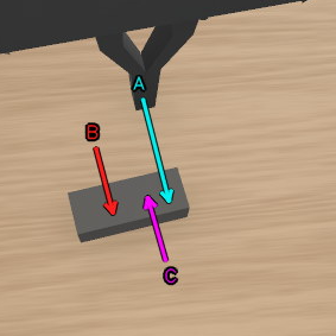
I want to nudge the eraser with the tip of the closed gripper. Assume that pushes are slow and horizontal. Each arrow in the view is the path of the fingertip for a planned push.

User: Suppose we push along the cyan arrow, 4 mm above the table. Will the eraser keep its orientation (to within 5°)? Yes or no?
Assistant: No
